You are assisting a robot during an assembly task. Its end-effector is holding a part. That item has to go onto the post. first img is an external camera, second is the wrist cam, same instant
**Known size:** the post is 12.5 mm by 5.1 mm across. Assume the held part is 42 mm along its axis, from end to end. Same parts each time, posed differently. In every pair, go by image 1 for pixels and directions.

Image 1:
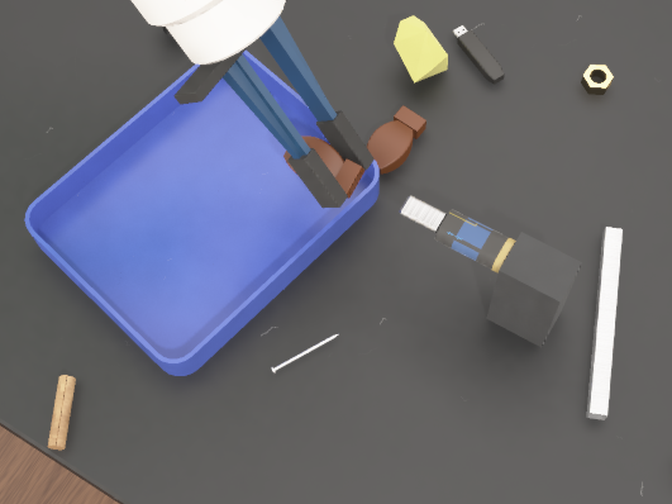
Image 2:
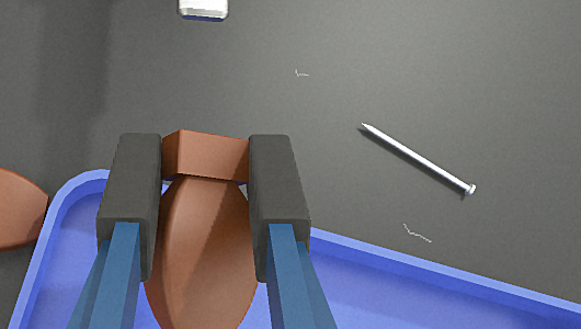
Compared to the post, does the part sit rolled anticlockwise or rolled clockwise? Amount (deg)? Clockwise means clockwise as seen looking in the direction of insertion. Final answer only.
18 degrees clockwise
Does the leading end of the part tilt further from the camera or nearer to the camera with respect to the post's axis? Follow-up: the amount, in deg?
2 degrees nearer
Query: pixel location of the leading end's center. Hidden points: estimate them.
(355, 182)
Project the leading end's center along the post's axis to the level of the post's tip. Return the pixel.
(402, 206)
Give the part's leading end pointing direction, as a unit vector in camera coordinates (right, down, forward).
[0.85, 0.47, -0.25]

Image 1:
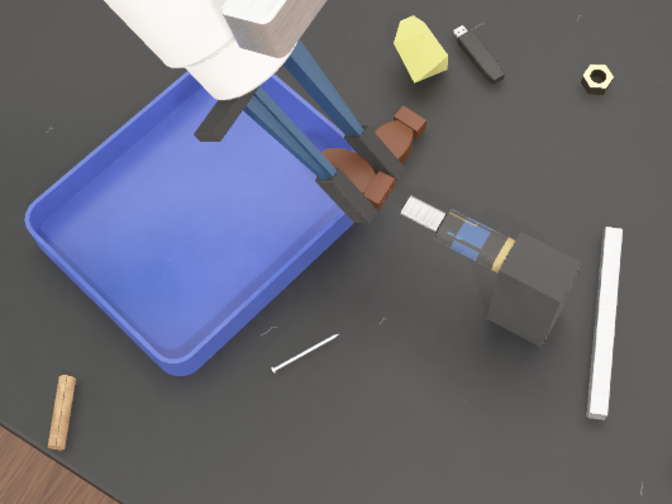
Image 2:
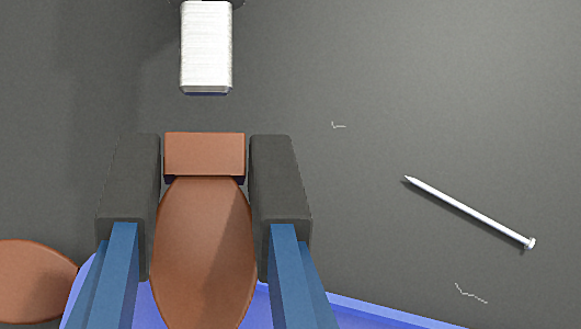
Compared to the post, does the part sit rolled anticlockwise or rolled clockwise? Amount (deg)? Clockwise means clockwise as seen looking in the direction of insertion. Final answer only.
0 degrees
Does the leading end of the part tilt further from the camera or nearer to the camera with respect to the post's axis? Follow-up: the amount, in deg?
0 degrees
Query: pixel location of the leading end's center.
(386, 195)
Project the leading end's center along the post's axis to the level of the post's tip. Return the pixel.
(404, 204)
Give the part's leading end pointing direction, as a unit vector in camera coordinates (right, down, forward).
[0.86, 0.46, -0.21]
